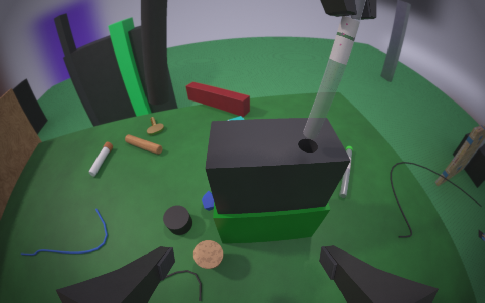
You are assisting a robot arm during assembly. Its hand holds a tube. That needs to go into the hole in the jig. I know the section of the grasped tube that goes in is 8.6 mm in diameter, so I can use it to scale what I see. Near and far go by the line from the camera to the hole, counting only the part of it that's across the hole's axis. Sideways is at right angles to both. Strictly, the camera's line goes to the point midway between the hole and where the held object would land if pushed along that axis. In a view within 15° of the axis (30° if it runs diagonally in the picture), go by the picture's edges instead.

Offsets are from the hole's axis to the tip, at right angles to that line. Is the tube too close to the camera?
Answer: Yes.

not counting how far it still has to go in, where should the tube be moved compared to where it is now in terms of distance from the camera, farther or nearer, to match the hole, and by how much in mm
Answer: farther, 4 mm

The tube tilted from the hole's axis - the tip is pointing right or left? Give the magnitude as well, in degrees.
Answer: 8.1° left

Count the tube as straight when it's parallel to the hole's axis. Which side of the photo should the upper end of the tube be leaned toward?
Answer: The left.

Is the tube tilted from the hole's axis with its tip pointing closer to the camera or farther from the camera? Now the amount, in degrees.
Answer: 10.2° closer

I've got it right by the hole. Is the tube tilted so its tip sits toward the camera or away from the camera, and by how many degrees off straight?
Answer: Tip toward the camera, 10.2°
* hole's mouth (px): (308, 145)
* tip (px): (309, 135)
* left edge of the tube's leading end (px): (303, 132)
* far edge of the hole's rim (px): (309, 139)
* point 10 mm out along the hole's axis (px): (311, 132)
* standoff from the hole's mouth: 11 mm
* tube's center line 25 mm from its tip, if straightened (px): (318, 96)
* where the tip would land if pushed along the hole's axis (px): (306, 149)
